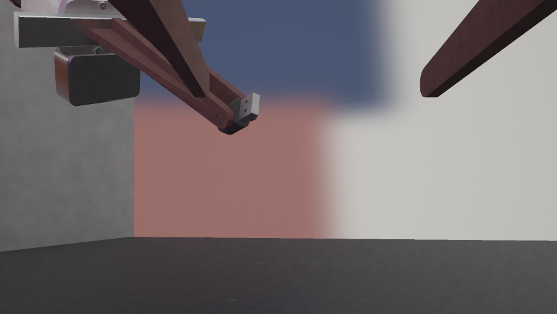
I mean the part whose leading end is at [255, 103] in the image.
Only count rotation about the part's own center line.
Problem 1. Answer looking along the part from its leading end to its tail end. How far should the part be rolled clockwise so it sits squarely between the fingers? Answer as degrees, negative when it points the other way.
-32

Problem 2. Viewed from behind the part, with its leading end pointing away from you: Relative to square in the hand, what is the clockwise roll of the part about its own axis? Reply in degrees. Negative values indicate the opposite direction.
-32
